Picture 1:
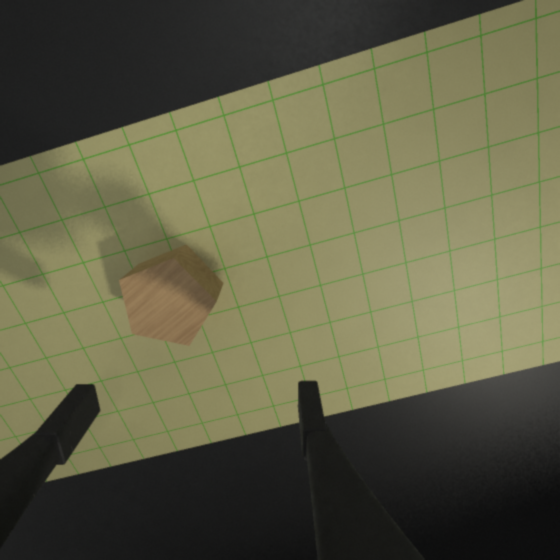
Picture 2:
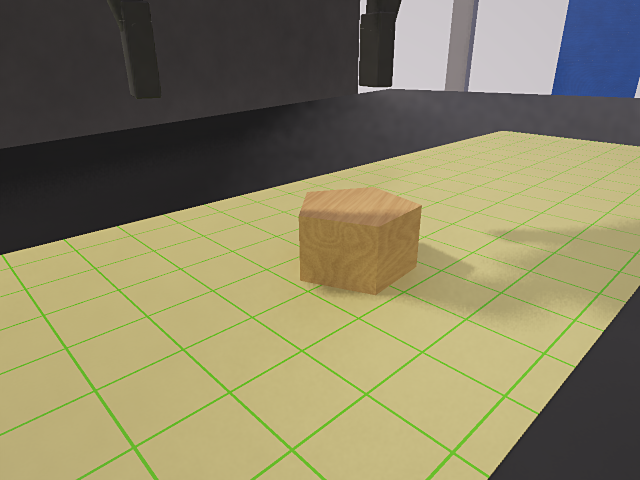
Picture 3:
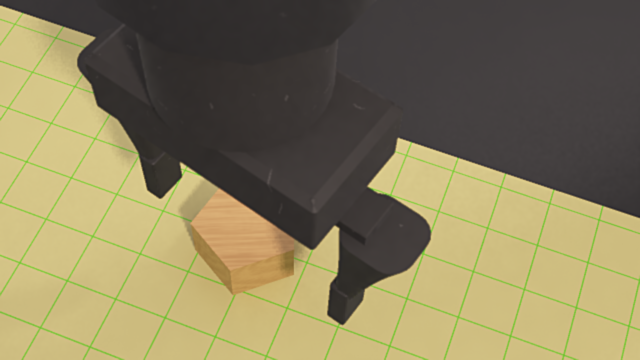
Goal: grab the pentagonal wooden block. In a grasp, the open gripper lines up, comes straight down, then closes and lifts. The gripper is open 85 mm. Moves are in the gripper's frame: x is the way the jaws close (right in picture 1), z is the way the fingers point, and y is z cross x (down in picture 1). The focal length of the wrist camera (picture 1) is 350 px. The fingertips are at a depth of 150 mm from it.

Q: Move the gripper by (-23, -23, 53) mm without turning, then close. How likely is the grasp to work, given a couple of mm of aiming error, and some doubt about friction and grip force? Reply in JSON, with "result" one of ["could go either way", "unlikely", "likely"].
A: {"result": "likely"}
